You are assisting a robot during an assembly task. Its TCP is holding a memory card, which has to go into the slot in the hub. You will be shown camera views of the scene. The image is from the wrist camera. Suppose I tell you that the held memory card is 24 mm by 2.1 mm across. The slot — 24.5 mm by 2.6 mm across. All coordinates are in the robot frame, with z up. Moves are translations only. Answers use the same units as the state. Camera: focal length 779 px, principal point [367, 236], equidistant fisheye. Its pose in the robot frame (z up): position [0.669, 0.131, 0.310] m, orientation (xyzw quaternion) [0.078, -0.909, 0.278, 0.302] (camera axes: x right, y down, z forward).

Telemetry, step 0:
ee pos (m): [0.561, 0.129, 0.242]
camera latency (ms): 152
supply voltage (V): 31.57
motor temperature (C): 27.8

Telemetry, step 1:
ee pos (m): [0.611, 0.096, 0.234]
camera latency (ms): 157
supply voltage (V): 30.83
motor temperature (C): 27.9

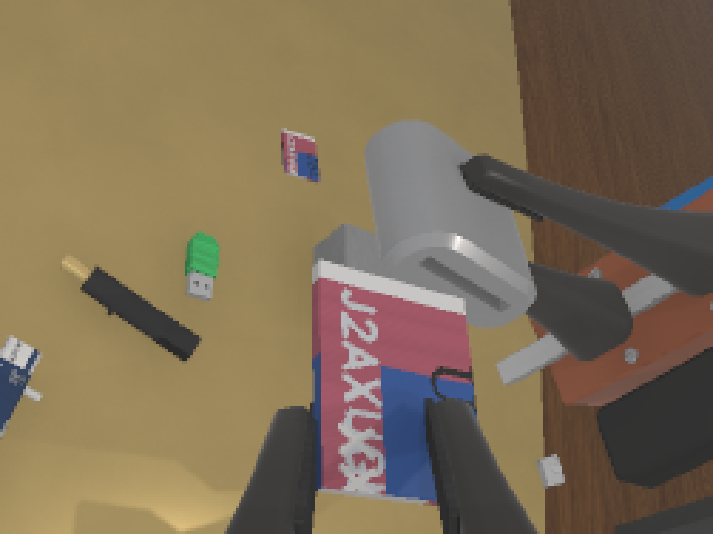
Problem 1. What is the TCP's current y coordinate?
0.096
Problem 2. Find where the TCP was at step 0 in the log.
[0.561, 0.129, 0.242]
